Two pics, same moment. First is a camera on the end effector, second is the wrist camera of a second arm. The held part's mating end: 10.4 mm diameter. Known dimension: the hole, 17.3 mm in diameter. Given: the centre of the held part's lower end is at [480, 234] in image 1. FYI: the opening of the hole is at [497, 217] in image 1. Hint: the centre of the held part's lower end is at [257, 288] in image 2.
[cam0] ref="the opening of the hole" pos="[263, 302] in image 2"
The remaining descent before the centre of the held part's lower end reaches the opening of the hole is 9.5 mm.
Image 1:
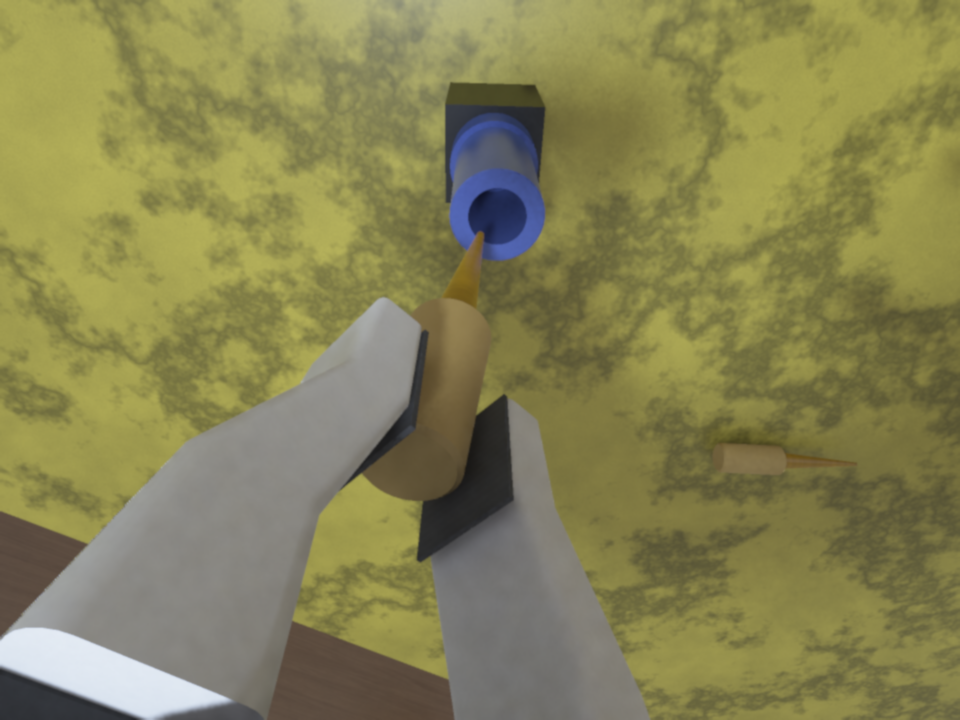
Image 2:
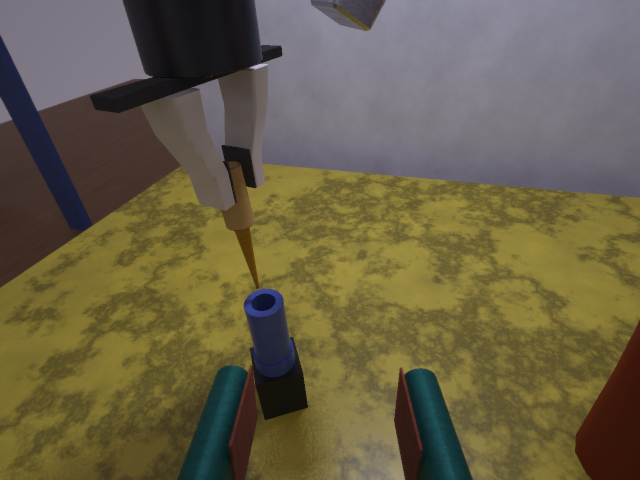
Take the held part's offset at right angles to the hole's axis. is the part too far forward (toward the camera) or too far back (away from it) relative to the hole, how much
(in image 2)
too far back, 4.9 mm
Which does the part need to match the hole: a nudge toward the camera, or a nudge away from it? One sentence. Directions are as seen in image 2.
It needs a nudge toward the camera.
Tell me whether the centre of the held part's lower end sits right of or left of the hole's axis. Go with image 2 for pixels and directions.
left
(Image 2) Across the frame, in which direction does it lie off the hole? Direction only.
left
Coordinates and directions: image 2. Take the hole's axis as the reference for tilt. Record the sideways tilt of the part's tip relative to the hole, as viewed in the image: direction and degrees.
Right, 2.7°
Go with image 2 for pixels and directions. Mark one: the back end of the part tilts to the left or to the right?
left
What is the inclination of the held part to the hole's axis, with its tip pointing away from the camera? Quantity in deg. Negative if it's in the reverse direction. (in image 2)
-7.6
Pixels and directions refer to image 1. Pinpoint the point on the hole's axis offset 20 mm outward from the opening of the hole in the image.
[499, 244]
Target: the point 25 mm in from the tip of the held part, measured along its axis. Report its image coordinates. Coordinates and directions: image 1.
[467, 277]
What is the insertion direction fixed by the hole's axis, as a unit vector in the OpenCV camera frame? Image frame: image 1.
[0.00, -0.56, 0.83]
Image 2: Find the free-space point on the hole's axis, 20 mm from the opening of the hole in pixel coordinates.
[259, 280]
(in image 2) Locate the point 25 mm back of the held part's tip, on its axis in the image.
[249, 257]
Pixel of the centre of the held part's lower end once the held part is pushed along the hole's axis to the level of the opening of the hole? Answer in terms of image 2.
[260, 298]
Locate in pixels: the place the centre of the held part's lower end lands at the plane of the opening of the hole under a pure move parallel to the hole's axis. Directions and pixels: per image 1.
[480, 222]
